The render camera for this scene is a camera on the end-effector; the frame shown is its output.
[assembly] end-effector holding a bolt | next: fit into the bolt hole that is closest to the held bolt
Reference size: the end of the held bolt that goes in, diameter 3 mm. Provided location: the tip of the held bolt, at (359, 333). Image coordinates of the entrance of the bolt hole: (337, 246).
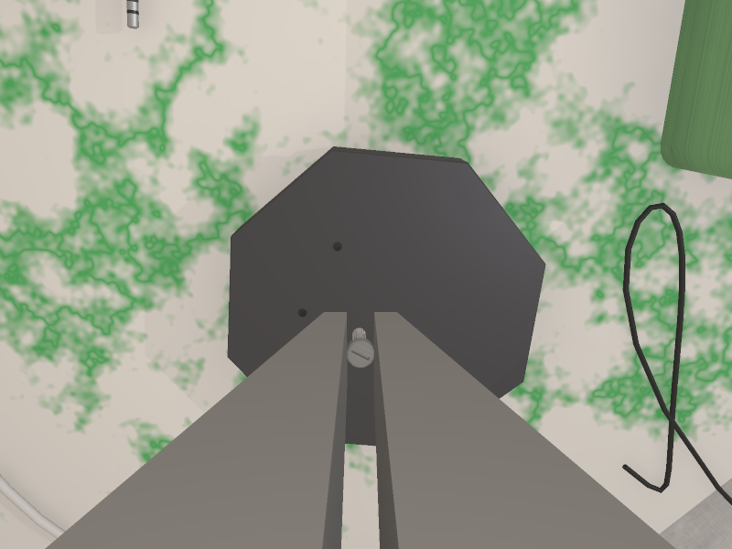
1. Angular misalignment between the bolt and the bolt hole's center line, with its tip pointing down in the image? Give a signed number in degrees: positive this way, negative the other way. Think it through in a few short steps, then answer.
Tip at (359, 333)
10 mm back along its center line: (359, 345)
If it were straight, that would be at (359, 351)
The difference has a component of 5.6 px up in the image
At about 4.33 px/mm, that's 5.6 / 4.33 = 1.3 mm
Its tail end leans asin(1.3 / 10) = 7° that way, so its tip points down in the image
=> +7

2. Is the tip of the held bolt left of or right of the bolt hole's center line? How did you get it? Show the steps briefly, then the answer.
Tip at (359, 333), bolt hole at (337, 246)
Gap along the axis ≈ 65.8 mm
Pushed straight in, it lands at (359, 260)
Its miss has a component of 22.1 px right
Scale that way ≈ 2.97 px/mm
Offset = 22.1 / 2.97 = 7.4 mm
=> Right

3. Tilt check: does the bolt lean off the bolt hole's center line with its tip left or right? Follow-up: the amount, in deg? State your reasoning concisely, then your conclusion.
Tip at (359, 333)
10 mm back along its center line: (359, 345)
If it were straight, that would be at (359, 351)
The difference has a component of 0.9 px right
At about 4.69 px/mm, that's 0.9 / 4.69 = 0.2 mm
Its tail end leans asin(0.2 / 10) = 1° that way, so its tip points left
=> 1 degree left

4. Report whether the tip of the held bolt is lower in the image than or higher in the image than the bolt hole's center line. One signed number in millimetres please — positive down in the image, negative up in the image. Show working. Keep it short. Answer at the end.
Tip at (359, 333), bolt hole at (337, 246)
Gap along the axis ≈ 65.8 mm
Pushed straight in, it lands at (359, 260)
Its miss has a component of 13.7 px down in the image
Scale that way ≈ 2.88 px/mm
Offset = 13.7 / 2.88 = 4.8 mm
=> +4.8

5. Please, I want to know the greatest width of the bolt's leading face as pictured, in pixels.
13

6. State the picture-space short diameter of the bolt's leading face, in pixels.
13

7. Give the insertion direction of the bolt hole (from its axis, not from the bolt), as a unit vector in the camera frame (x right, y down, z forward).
[0.00, -0.29, 0.96]

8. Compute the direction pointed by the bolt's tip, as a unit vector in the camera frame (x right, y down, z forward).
[-0.02, -0.16, 0.99]
